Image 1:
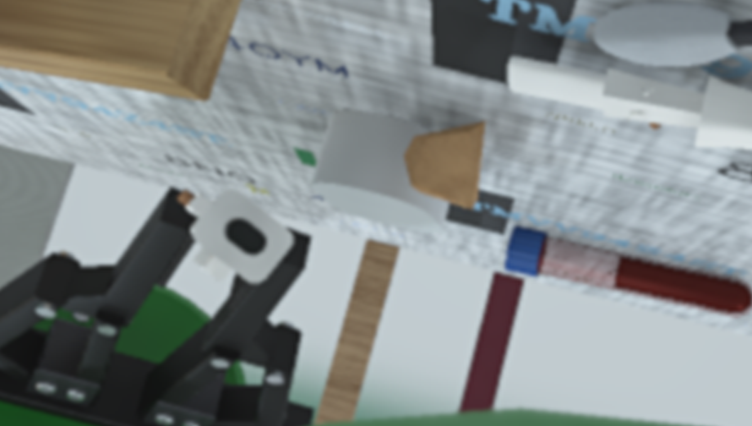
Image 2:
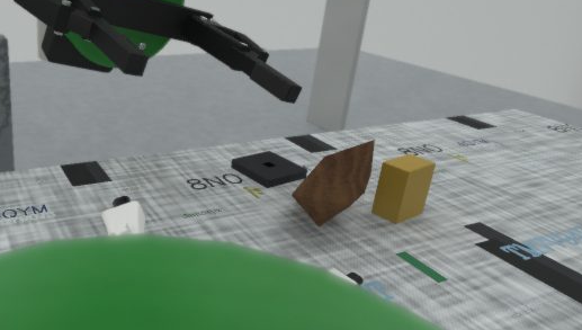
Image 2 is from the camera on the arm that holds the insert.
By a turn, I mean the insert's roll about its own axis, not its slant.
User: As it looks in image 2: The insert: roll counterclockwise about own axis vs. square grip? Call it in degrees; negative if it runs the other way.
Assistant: 19

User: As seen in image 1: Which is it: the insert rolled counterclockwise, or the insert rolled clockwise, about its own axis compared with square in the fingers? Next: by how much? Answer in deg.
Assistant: 19 deg clockwise

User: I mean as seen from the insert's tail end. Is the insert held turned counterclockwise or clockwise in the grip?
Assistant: Counterclockwise

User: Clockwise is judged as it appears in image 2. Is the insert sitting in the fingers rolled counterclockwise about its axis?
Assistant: Yes
